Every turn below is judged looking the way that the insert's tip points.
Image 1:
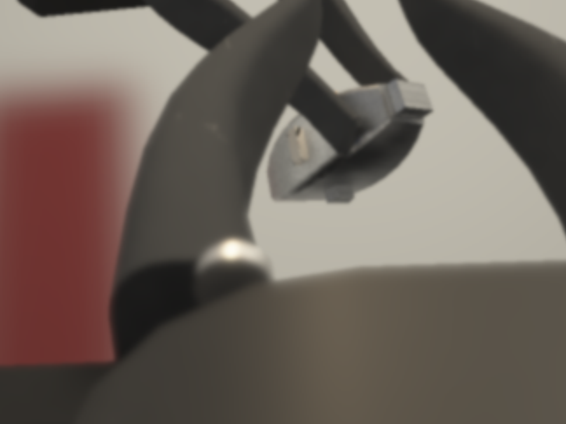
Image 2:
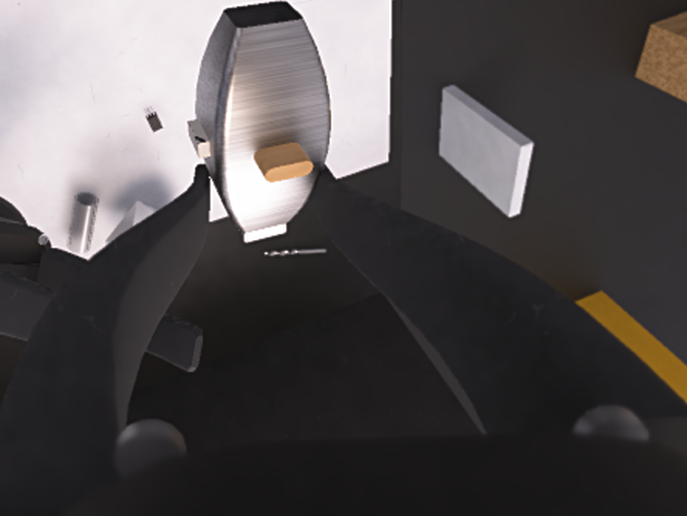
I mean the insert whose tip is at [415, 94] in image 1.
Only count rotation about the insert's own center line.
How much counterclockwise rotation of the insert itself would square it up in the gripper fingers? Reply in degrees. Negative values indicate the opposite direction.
-16
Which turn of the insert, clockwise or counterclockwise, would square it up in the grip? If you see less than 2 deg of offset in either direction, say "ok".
Clockwise
